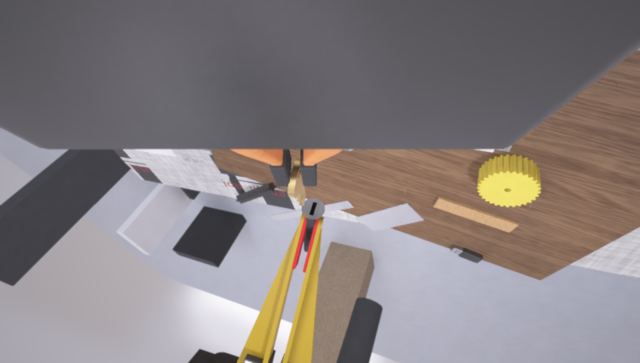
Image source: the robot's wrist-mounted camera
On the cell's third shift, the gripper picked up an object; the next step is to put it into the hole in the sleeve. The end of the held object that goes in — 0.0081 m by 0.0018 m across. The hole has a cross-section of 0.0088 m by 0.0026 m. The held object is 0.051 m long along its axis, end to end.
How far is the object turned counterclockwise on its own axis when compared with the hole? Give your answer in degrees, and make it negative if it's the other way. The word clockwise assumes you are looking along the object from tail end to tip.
1
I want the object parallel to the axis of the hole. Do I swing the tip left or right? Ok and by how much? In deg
3° left
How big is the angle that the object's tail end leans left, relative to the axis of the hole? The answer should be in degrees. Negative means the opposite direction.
3
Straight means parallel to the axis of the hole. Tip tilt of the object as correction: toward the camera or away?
As correction, the tip should be tilted 11° toward the camera.
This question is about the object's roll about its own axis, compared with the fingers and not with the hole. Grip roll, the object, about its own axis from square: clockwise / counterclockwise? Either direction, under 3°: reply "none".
clockwise
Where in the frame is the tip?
(302, 203)
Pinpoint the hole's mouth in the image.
(313, 208)
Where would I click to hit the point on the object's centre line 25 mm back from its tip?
(299, 189)
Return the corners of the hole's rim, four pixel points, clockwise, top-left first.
(313, 201), (317, 202), (313, 215), (309, 214)
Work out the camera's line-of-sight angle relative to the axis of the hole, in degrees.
26
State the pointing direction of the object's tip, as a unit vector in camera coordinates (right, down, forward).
[0.00, 0.33, 0.94]
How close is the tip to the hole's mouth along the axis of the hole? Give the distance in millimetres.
6.7 mm
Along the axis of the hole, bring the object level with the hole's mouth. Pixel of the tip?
(302, 208)
